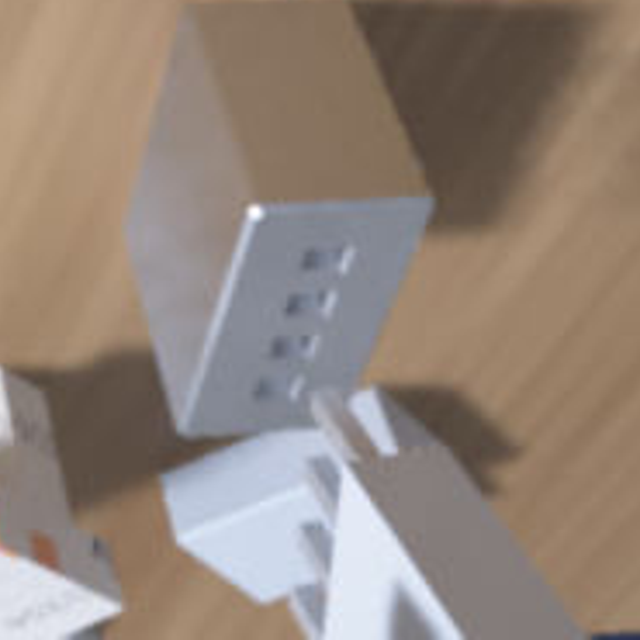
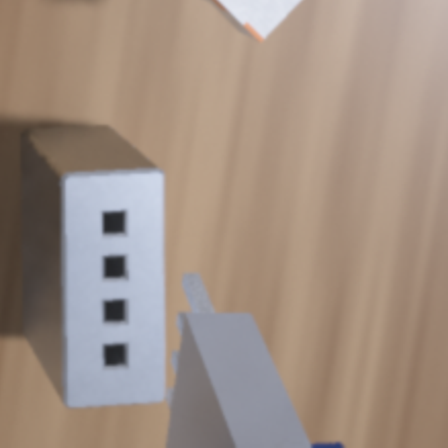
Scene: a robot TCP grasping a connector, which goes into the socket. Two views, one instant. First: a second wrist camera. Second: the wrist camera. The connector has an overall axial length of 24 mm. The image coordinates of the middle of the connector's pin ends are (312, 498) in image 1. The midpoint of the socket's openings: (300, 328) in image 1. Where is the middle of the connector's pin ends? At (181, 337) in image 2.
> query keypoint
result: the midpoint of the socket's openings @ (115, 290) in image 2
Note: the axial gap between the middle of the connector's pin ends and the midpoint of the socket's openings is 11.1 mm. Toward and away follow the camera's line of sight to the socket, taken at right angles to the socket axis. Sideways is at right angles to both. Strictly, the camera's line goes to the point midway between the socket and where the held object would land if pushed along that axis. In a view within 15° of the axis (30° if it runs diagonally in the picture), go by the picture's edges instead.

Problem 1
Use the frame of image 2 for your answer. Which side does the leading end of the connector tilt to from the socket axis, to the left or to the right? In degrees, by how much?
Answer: Right, 17°

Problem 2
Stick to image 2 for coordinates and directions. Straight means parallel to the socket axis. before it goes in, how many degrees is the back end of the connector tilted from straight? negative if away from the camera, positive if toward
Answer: -10°

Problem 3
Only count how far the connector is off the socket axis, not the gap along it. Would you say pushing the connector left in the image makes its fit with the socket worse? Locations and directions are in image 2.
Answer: No

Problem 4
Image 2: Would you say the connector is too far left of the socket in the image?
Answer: No
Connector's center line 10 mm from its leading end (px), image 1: (398, 634)
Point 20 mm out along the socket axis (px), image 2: (192, 386)
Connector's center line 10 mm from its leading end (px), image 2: (212, 420)
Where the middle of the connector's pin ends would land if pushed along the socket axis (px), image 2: (139, 288)
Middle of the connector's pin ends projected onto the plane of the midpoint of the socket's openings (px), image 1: (258, 332)

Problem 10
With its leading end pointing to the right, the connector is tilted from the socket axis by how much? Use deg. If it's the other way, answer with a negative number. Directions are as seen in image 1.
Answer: -13

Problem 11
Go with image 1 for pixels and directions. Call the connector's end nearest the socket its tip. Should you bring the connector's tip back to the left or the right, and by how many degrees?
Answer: The right, 13°
